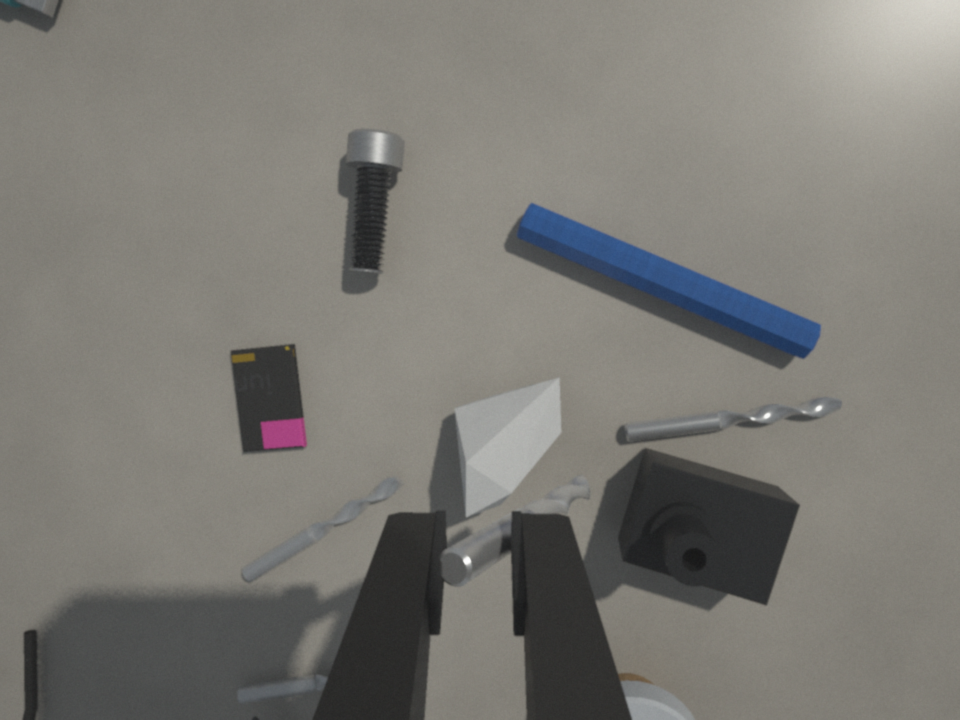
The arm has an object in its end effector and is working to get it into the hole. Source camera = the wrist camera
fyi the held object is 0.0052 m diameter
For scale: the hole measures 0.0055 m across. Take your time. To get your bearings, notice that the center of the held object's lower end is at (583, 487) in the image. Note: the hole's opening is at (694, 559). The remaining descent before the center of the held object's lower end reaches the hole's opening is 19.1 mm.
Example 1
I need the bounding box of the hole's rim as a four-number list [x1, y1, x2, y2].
[681, 548, 706, 571]
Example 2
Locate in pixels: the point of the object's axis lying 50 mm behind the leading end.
(474, 555)
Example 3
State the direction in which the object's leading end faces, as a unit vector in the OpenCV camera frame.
[0.44, -0.03, 0.90]
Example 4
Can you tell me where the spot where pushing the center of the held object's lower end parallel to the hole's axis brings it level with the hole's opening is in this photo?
(582, 466)
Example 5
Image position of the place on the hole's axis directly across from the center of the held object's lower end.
(710, 592)
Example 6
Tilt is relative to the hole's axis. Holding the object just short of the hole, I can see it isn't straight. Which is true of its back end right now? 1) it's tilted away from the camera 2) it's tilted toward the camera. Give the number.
2
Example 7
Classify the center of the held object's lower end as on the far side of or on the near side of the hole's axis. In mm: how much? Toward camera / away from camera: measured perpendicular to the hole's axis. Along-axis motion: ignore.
near side, 27.6 mm
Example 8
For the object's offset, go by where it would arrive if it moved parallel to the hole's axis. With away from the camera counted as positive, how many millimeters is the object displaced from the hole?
-27.6 mm
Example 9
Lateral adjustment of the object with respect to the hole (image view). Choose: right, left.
Right
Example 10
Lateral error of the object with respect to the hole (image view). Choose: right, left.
Left
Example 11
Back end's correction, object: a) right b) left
a
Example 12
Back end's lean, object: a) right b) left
b
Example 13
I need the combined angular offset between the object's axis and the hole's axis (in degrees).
19°
